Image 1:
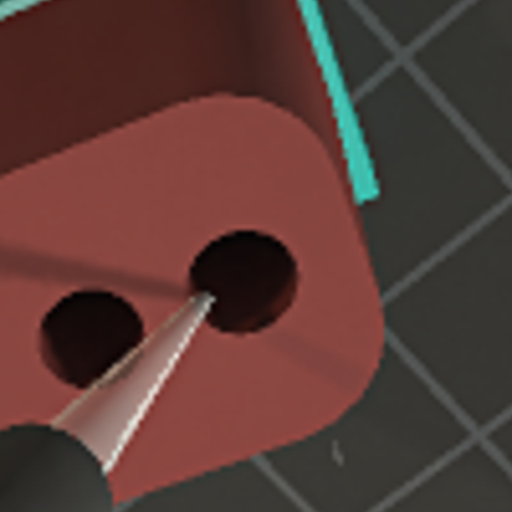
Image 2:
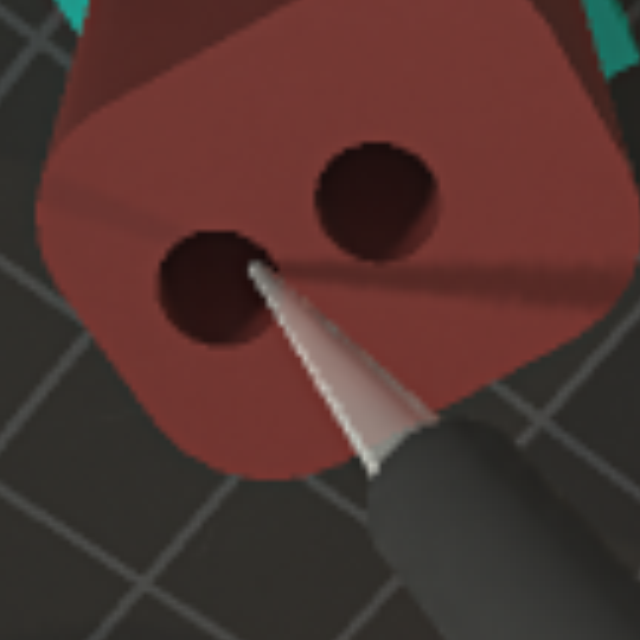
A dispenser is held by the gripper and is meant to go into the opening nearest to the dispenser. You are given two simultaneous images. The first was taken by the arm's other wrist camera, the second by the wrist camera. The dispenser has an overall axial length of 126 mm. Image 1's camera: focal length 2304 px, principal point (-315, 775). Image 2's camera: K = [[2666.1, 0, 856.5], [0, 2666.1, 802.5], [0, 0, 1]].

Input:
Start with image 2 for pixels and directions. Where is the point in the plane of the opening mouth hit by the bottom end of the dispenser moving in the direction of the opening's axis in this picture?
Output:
(259, 268)

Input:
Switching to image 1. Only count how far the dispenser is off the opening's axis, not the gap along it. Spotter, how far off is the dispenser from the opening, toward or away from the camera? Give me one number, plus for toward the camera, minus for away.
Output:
-1.0 mm

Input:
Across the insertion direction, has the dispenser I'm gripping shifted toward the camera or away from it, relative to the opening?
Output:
It has shifted away from the camera.

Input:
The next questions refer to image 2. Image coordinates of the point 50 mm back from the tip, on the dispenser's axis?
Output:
(456, 507)

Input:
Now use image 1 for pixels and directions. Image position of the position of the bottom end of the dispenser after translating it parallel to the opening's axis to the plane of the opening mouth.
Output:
(204, 297)

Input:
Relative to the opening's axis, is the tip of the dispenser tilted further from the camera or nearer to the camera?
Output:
further

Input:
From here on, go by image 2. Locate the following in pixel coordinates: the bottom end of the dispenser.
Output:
(258, 269)

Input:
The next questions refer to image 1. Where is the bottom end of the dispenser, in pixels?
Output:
(204, 298)

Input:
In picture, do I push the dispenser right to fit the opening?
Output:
Yes

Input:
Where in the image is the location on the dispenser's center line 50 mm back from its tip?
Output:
(33, 500)

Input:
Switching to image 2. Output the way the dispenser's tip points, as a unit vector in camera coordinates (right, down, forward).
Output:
[-0.44, -0.48, 0.76]

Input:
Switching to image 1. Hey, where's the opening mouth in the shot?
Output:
(242, 282)

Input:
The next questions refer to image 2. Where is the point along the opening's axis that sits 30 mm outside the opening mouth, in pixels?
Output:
(206, 437)

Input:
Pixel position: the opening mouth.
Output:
(220, 289)

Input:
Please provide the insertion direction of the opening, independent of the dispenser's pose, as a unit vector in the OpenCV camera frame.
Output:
[-0.17, -0.53, 0.83]

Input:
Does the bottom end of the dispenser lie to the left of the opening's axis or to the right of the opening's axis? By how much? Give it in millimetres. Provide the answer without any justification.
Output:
right, 3.0 mm

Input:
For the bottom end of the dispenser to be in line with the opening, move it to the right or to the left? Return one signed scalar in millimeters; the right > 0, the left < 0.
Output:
-3.0
